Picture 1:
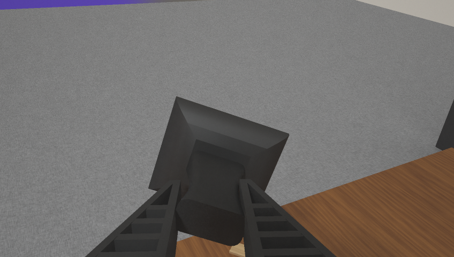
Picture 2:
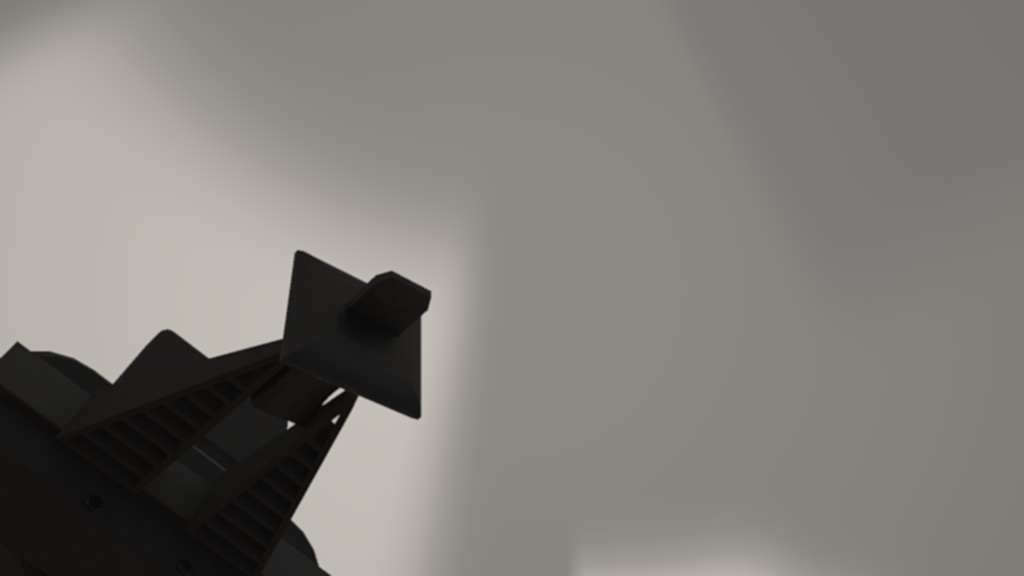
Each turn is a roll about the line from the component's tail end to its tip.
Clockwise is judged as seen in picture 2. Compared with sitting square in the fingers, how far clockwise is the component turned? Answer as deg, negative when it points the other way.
-19

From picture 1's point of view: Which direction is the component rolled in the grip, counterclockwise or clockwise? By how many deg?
clockwise, 19 degrees

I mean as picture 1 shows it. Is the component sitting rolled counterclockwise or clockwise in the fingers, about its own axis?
clockwise
